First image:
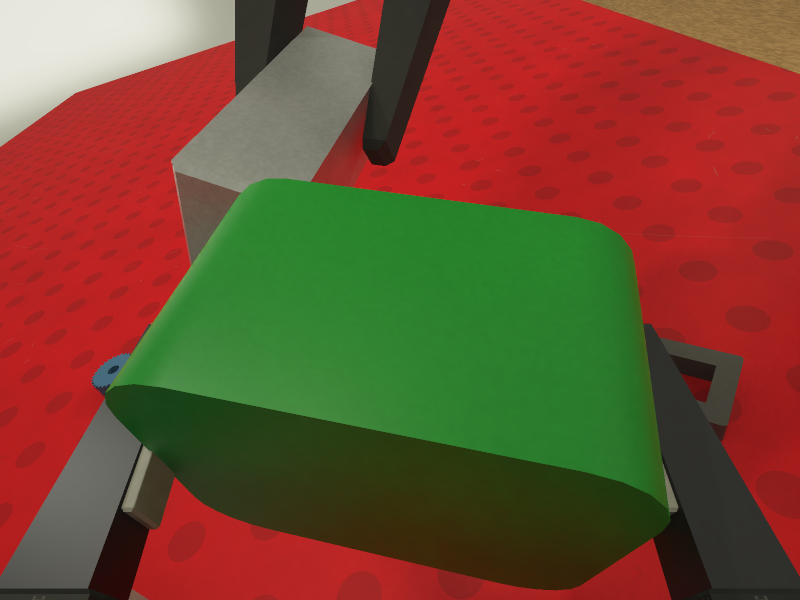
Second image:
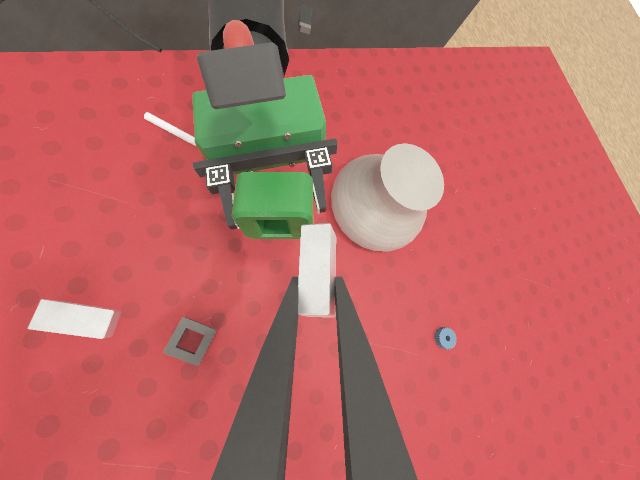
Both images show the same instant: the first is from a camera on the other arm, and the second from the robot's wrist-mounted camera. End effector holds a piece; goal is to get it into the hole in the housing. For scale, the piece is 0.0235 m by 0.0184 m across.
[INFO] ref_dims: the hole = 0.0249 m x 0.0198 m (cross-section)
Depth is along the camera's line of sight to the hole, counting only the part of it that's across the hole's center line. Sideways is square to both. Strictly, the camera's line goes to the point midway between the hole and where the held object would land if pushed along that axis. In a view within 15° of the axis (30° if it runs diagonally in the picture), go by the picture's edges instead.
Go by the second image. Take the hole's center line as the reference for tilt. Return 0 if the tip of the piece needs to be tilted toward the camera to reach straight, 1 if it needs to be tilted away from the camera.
1
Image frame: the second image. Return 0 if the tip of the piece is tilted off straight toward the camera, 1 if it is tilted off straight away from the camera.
0
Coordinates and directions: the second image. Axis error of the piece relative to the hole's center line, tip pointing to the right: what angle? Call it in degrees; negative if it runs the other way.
1.3
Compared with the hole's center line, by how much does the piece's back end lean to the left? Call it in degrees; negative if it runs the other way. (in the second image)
1.3
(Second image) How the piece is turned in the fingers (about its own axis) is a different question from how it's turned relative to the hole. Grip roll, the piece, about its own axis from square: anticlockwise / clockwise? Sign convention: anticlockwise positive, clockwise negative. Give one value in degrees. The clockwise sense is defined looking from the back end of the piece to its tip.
11.7
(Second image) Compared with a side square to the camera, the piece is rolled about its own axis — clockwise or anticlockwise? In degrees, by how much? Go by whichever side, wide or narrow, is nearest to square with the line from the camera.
12.3° anticlockwise
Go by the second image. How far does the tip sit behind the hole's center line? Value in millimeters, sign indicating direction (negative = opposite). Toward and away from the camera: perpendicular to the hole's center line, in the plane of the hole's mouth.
-6.4
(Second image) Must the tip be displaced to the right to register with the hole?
no
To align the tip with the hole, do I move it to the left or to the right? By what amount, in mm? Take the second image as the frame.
30.2 mm left
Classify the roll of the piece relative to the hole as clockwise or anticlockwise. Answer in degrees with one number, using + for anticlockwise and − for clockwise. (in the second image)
11.7
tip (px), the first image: (236, 245)
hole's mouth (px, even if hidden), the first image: (428, 301)
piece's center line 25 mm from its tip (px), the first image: (296, 159)
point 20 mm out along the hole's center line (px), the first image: (447, 215)
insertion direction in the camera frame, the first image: [-0.21, 0.75, -0.63]
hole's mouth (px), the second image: (273, 229)
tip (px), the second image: (319, 230)
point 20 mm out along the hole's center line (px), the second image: (271, 257)
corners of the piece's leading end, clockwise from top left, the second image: (303, 224), (329, 223), (334, 235), (311, 236)
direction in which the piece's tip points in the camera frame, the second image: [0.03, -0.95, 0.33]
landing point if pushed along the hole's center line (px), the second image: (319, 227)
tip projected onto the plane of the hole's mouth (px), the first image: (230, 254)
